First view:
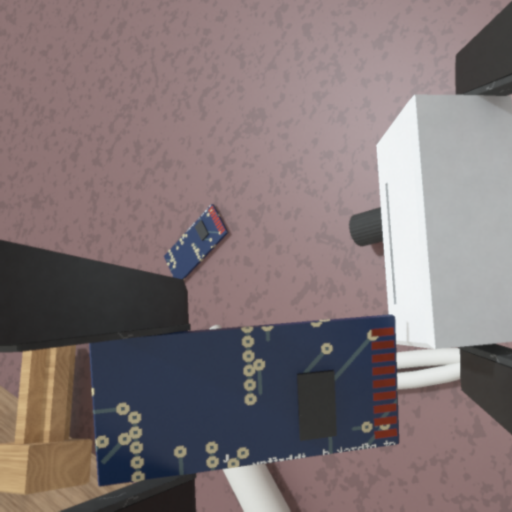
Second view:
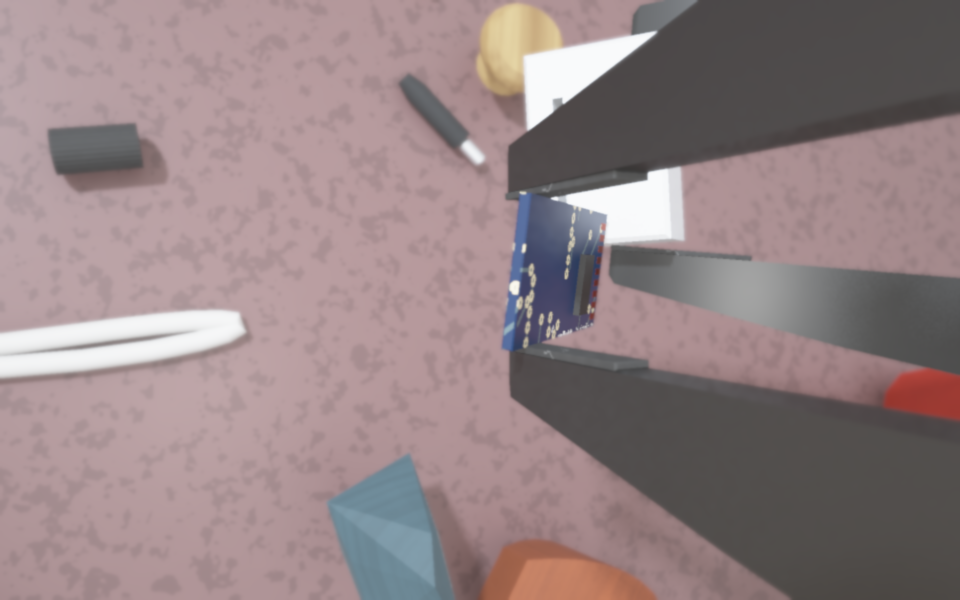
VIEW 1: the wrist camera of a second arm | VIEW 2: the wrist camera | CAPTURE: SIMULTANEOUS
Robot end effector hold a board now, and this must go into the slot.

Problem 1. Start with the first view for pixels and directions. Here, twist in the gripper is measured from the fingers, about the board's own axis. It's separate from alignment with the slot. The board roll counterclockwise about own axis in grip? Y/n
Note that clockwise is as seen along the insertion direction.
No
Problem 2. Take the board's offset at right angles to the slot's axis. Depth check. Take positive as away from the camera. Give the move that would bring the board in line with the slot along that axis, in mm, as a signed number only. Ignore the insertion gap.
+6.5
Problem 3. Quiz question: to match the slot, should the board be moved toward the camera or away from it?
Away from it
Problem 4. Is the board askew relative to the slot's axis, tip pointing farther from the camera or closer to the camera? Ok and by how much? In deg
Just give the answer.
Farther, 1°
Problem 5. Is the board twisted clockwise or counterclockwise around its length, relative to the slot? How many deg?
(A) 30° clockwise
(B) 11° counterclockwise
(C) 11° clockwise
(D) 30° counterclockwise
C
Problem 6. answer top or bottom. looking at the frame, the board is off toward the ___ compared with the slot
bottom
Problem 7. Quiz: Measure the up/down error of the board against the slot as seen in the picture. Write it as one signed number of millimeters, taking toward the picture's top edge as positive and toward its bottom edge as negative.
-22.1 mm
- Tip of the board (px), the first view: (396, 379)
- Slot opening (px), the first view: (390, 243)
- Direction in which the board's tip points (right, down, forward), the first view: [0.96, -0.05, 0.29]
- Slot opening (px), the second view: (560, 153)
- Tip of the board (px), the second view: (596, 269)
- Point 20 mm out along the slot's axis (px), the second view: (522, 136)
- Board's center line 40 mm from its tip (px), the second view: (523, 272)
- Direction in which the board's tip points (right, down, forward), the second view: [0.39, -0.03, 0.92]
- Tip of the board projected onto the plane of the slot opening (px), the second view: (599, 269)
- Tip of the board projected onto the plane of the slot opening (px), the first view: (409, 377)
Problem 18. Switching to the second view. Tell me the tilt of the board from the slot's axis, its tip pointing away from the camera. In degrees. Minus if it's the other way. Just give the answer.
+1
